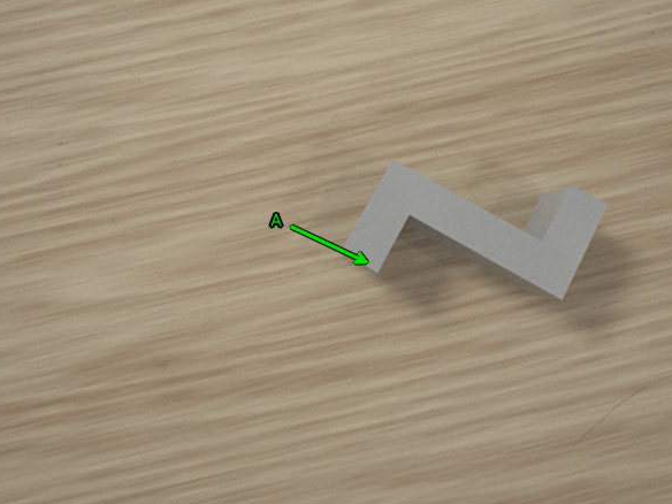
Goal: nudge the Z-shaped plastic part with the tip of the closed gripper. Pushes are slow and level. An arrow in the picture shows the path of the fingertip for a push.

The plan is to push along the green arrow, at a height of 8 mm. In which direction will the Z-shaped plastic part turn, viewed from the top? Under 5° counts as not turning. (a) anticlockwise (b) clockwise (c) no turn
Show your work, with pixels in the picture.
The push goes from (291, 226) to (365, 261).
In the picture, it goes mostly right.
The center of mass is at (466, 230). Projected to the push's height, it's at (461, 231).
The push's line passes below the center of mass.
Pushing right, below the center of mass, turns it counterclockwise.
Answer: a
